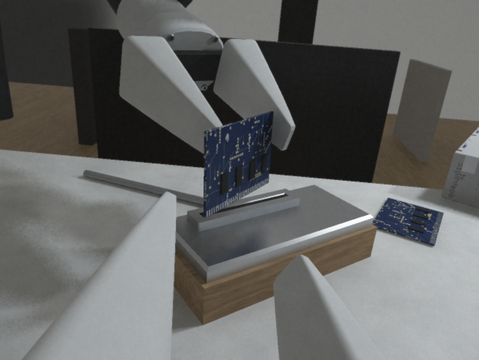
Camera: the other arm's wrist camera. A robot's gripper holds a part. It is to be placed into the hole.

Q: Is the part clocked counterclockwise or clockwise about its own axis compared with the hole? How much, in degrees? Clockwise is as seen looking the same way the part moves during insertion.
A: Counterclockwise, 21 degrees
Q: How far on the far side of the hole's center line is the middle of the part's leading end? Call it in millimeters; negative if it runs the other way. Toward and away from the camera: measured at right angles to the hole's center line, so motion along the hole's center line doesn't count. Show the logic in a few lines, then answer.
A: Leading end at [239, 198], hole at [246, 203]
Gap along the axis ≈ 11.0 mm
Pushed straight in, it lands at [238, 214]
Its miss has a component of 11.1 px closer to the camera
Scale that way ≈ 0.72 px/mm
Offset = 11.1 / 0.72 = 15.4 mm
Answer: -15.4
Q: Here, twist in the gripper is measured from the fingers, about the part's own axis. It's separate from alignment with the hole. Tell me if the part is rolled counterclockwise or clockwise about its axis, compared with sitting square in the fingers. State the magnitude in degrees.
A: Counterclockwise, 21 degrees
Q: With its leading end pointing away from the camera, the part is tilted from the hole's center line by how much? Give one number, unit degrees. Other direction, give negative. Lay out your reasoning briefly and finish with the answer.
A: If it were straight, the part would be seen about 64° from end-on
It's seen about 65° from end-on
Its top leans 65 - 64 = 1° farther from the camera, so its leading end points closer to the camera
Answer: -1
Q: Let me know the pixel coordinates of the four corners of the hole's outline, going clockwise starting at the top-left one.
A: [200, 213], [284, 193], [288, 195], [203, 216]
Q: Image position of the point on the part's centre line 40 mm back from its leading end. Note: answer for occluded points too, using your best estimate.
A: [242, 134]
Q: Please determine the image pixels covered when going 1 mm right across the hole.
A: 1.5
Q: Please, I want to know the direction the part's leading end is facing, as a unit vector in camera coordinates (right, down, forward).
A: [-0.04, 0.92, 0.38]
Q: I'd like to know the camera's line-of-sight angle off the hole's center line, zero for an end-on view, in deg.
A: 64 degrees
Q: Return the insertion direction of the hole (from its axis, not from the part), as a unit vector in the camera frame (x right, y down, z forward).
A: [-0.07, 0.92, 0.39]
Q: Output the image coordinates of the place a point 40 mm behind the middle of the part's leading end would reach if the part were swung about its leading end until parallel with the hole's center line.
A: [244, 135]
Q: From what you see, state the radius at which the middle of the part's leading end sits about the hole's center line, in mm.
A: 16.2 mm
